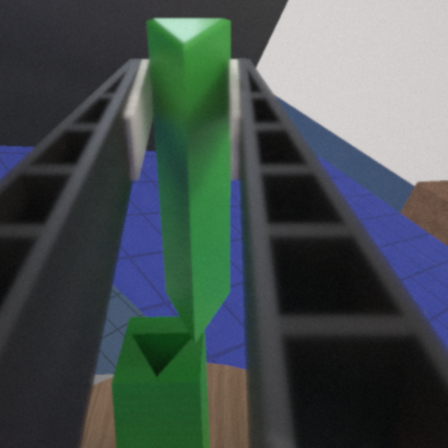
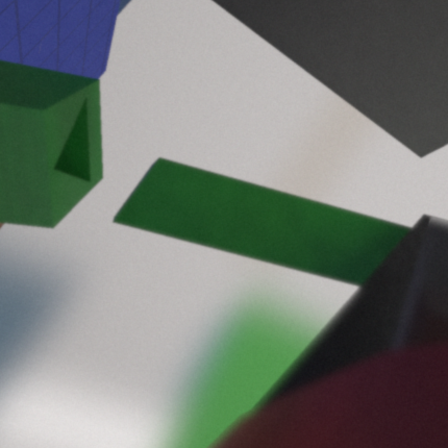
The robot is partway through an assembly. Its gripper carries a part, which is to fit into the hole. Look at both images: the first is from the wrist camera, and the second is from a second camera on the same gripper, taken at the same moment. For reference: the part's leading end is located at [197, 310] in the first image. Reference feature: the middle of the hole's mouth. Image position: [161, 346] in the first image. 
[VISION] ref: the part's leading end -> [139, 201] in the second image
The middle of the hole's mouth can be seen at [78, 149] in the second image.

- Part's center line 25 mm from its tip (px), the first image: [194, 243]
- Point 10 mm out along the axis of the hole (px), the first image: [159, 314]
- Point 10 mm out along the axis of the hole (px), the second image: [134, 158]
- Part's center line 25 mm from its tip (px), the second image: [253, 232]
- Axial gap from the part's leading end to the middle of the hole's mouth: 1.06 cm
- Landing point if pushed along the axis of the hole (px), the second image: [81, 194]
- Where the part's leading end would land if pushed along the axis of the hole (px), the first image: [198, 344]
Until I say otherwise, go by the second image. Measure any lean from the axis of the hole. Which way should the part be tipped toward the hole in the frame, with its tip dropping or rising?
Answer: dropping
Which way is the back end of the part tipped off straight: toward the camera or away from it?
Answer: The back end is tipped toward the camera.
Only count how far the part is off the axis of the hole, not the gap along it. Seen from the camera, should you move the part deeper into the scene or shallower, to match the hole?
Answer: Shallower
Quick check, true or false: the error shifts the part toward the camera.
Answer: False
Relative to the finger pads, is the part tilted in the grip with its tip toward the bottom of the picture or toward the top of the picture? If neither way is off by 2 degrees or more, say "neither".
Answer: neither
